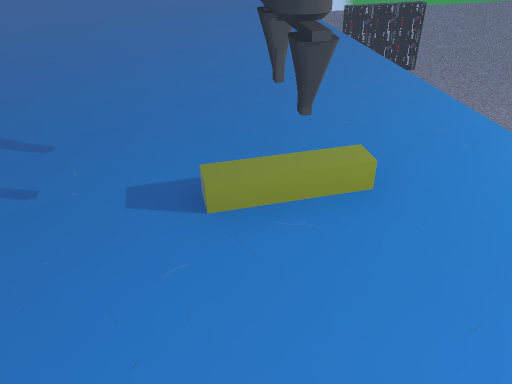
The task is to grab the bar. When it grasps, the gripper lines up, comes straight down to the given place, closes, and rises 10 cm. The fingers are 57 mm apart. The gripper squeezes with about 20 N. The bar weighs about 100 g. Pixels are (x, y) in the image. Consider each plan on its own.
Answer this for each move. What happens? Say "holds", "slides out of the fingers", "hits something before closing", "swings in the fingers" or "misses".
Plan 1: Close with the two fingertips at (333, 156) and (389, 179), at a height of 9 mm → slides out of the fingers
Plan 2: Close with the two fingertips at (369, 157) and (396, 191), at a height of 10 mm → misses
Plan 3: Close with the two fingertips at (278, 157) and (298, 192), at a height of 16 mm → holds
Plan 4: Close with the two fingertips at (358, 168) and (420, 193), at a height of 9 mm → hits something before closing
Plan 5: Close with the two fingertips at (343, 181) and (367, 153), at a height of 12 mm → hits something before closing
